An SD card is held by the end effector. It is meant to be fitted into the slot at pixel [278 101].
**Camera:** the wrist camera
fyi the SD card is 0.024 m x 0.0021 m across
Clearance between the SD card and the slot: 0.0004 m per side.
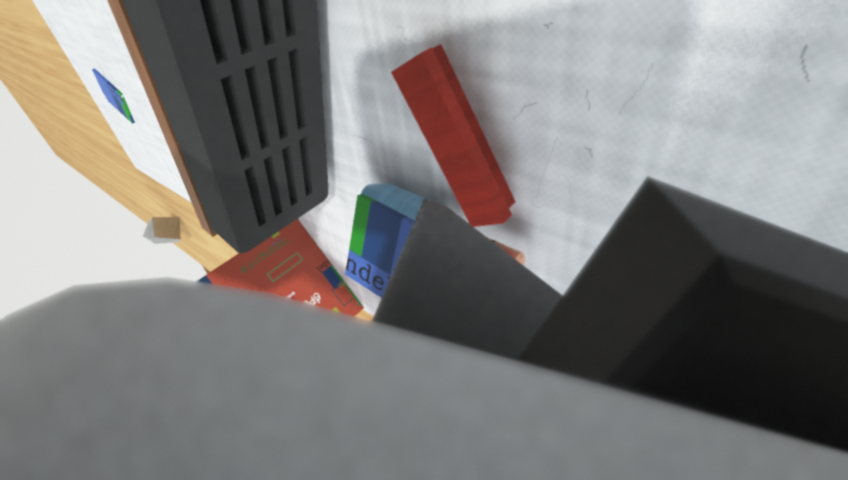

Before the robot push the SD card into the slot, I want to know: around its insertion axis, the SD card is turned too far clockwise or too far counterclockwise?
Too far clockwise

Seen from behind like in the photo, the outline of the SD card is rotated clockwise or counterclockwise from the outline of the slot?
clockwise

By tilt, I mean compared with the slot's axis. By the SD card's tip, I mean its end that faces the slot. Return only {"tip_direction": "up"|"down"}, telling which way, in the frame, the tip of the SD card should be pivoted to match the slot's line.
{"tip_direction": "up"}

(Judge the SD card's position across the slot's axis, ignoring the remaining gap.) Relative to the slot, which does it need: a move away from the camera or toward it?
toward

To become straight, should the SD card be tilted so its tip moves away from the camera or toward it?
It should be tilted so its tip moves toward the camera.

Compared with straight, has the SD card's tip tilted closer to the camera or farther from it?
Farther from the camera.
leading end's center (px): [353, 235]
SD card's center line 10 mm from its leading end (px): [381, 251]
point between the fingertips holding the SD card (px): [411, 256]
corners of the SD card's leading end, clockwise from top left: [356, 194], [362, 193], [349, 271], [344, 274]
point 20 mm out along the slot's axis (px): [330, 136]
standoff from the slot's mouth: 37 mm
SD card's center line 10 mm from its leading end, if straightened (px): [380, 256]
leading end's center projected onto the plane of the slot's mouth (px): [263, 165]
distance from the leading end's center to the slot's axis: 20 mm
